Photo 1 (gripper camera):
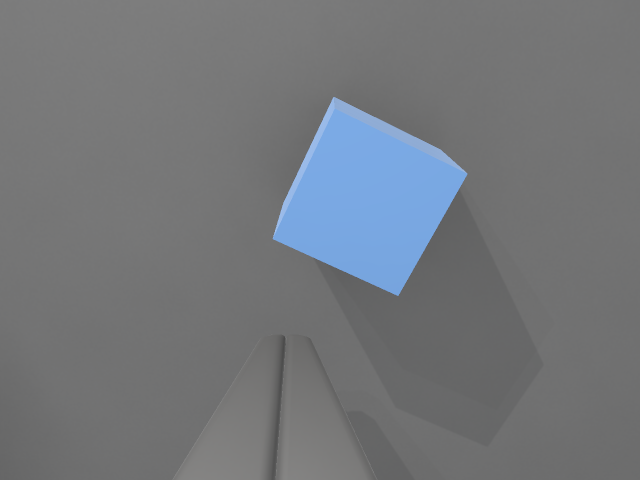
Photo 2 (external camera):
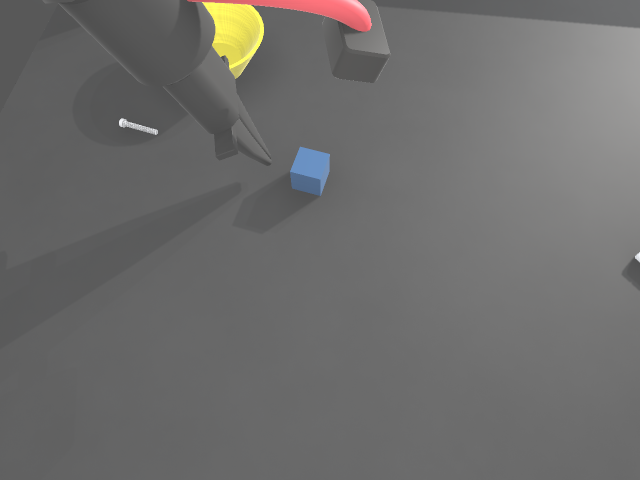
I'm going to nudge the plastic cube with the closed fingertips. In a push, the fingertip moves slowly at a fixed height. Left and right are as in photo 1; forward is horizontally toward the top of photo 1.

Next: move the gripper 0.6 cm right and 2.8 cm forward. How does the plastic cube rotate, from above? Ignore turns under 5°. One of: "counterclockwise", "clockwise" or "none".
clockwise

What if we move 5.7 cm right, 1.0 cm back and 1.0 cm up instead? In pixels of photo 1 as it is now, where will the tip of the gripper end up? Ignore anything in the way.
[559, 410]

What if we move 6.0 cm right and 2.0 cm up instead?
[600, 394]
